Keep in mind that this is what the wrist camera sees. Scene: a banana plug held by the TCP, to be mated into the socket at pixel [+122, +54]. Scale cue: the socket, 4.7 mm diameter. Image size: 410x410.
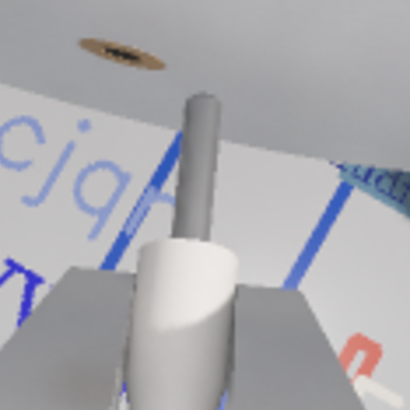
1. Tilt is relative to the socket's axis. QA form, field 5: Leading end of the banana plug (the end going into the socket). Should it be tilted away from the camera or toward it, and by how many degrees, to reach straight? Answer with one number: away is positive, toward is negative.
-17°
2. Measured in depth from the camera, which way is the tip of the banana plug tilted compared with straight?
Away from the camera
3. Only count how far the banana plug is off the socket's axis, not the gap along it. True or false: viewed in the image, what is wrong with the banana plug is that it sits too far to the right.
True
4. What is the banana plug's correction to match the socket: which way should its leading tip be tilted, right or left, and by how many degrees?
Right, 8 degrees
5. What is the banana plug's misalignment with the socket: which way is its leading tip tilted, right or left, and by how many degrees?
Left, 8 degrees
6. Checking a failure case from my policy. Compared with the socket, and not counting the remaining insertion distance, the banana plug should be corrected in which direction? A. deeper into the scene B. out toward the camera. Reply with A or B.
A
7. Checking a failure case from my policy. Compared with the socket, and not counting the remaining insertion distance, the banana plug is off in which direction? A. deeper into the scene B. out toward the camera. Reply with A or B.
B
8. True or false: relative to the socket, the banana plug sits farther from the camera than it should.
False
